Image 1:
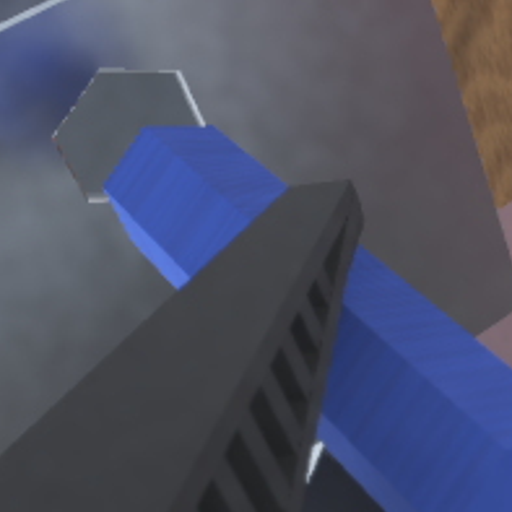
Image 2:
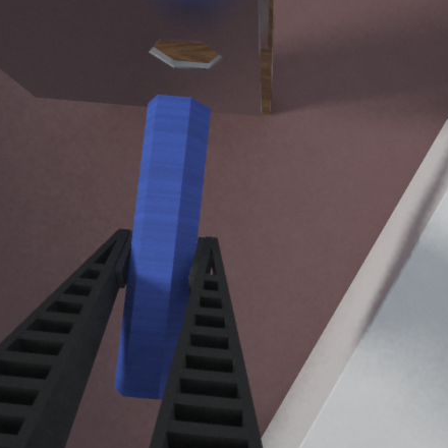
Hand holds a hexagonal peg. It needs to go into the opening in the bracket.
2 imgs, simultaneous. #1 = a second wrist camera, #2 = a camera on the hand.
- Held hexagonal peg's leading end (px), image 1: [172, 183]
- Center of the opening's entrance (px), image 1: [133, 136]
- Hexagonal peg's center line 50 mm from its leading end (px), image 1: [378, 375]
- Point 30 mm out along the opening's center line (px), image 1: [232, 227]
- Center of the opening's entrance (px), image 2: [186, 55]
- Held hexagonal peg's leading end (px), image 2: [179, 106]
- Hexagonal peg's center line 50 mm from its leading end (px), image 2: [158, 291]
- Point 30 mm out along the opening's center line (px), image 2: [174, 161]
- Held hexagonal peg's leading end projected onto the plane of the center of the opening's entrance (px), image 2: [185, 53]
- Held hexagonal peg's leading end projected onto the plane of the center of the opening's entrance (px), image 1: [126, 140]

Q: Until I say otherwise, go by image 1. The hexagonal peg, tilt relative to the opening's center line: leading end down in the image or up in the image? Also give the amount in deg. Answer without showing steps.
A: 0°

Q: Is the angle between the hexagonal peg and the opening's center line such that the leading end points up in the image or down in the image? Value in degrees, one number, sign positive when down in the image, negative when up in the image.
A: 0

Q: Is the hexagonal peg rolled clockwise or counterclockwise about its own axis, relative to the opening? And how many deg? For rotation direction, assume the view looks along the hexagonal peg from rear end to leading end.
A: 0°

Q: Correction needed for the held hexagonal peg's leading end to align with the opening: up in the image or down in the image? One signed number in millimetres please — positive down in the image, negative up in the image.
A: -0.3

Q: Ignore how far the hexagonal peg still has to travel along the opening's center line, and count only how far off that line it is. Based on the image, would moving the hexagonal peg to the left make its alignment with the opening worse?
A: Yes
